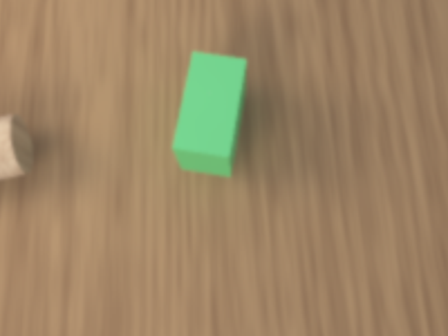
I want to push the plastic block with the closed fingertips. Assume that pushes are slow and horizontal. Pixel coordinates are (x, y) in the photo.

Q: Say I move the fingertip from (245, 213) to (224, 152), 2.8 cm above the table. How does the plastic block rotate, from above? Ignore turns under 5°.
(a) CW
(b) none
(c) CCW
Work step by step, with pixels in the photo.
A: In the photo, it goes mostly up.
The center of mass is at (212, 116). Projected to the push's height, it's at (211, 110).
The push's line passes through the center of mass.
Pushing up, through the center of mass, slides it with almost no turn.
Answer: b
